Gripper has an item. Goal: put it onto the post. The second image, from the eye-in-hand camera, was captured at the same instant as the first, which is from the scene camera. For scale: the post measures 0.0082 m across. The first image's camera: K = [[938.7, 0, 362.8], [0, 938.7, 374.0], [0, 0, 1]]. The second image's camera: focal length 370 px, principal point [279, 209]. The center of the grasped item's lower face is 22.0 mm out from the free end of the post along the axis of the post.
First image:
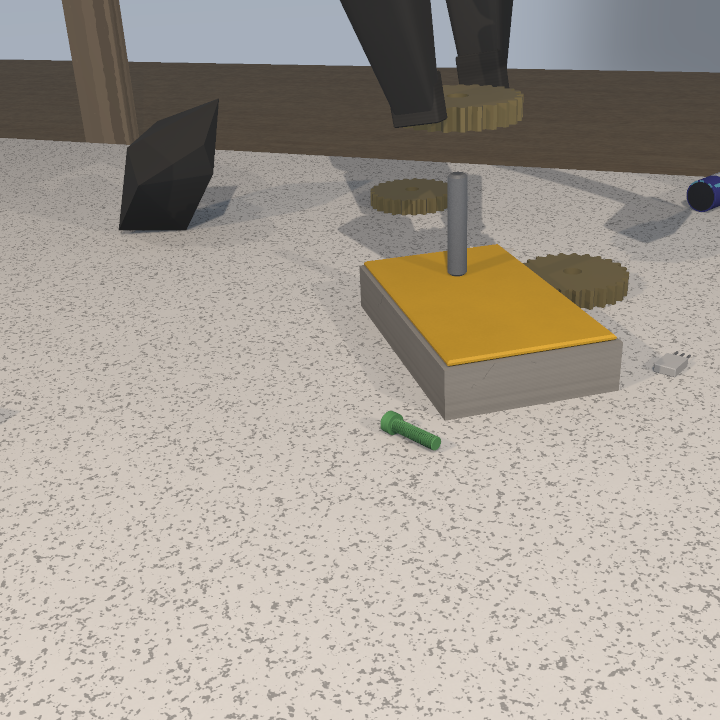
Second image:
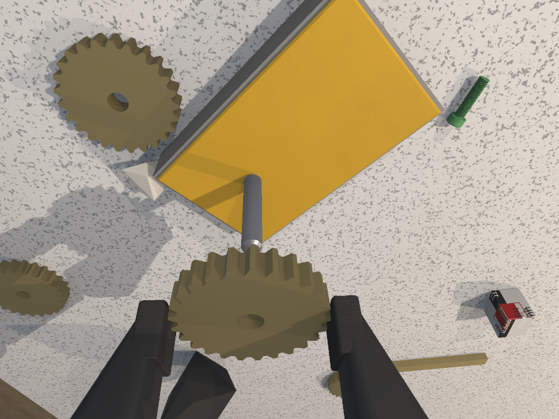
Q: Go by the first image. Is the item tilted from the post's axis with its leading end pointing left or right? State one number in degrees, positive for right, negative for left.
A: 0

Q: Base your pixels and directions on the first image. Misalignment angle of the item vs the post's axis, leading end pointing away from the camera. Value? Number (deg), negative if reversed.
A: 0

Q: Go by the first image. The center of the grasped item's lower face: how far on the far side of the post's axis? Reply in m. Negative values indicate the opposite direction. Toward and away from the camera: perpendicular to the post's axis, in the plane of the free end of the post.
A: 0.000

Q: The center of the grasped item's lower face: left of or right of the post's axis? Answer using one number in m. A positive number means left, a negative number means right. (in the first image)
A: 0.000

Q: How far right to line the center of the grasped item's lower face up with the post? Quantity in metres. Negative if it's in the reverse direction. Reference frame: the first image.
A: 0.000

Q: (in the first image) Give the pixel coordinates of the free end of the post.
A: [457, 173]

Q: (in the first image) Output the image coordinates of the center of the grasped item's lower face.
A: [457, 118]

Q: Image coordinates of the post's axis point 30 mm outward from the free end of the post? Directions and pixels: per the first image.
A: [457, 97]

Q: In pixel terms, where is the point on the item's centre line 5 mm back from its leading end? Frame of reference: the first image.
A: [457, 105]

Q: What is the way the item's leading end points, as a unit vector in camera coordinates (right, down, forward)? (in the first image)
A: [0.04, 0.89, 0.45]

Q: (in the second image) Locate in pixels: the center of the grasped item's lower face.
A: [251, 298]

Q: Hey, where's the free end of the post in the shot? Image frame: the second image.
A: [251, 249]

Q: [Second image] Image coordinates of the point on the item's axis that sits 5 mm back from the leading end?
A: [250, 311]

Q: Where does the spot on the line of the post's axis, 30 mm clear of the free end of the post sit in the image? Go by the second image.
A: [250, 319]

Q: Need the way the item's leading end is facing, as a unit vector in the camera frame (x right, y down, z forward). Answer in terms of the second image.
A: [-0.04, -0.66, 0.75]

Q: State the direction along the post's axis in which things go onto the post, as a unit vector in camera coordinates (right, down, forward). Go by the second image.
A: [-0.04, -0.66, 0.75]

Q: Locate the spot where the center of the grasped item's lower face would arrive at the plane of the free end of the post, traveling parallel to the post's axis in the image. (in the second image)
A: [251, 249]

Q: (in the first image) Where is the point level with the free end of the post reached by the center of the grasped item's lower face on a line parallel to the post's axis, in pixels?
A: [457, 173]

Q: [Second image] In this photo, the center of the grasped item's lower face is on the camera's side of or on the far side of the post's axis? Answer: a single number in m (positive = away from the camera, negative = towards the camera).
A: 0.000
